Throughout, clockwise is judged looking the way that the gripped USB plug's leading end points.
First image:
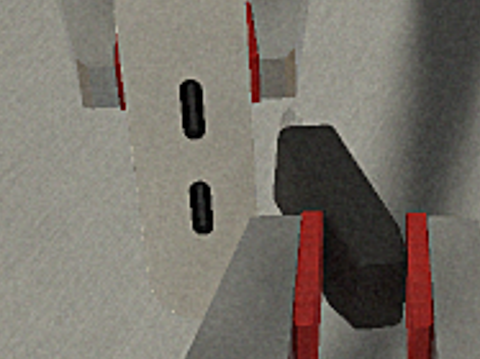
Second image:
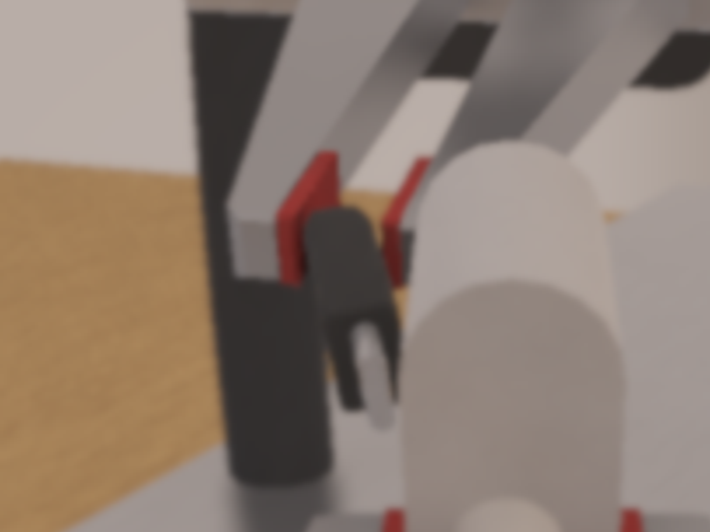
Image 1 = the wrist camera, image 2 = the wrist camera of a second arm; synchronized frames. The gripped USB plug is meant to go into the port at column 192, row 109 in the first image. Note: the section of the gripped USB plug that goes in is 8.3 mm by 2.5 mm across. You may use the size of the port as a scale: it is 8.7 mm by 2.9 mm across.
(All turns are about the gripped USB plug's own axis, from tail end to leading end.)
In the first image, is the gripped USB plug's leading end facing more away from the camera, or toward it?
Away
